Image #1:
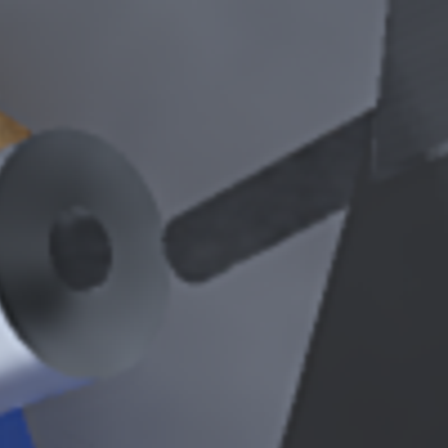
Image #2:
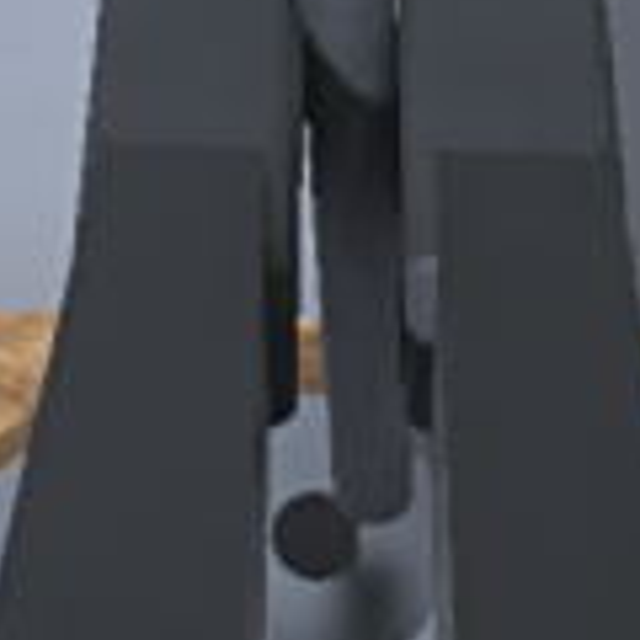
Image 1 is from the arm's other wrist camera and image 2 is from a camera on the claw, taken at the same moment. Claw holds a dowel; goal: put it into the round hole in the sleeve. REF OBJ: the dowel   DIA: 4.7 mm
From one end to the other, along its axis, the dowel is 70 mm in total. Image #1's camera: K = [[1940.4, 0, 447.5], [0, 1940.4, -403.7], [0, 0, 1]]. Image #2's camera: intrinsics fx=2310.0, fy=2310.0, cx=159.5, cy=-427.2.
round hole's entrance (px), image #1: (80, 250)
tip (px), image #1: (188, 250)
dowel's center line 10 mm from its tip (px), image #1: (297, 191)
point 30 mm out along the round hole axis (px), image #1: (423, 117)
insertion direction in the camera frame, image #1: [-0.77, 0.42, 0.48]
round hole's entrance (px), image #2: (315, 535)
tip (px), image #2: (373, 488)
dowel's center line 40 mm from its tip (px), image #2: (346, 14)
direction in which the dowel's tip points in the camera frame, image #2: [0.09, 0.80, 0.60]
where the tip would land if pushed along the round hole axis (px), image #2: (372, 542)
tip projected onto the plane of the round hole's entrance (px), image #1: (116, 277)
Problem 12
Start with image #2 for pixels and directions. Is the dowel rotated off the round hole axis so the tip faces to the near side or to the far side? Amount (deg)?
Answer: near side, 6°
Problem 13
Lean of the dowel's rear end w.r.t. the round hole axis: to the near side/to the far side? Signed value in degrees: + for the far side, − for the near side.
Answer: 6
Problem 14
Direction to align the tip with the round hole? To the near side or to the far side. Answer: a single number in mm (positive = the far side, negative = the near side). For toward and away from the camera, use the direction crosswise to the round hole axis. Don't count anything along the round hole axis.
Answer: 0.3
